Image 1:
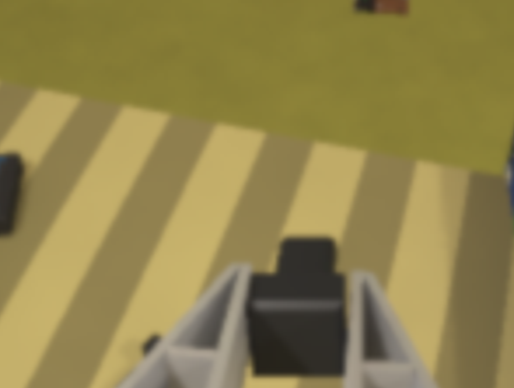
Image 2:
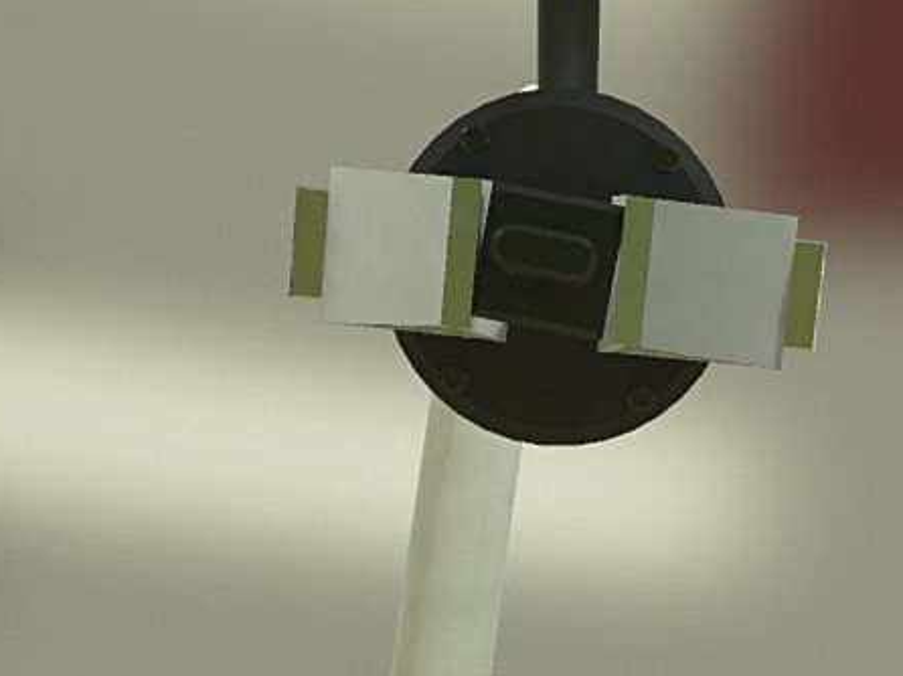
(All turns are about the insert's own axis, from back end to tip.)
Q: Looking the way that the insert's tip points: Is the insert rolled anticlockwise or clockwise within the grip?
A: Anticlockwise
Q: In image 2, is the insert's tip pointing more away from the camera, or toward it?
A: Toward
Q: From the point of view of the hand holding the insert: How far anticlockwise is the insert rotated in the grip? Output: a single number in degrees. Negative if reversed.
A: 5
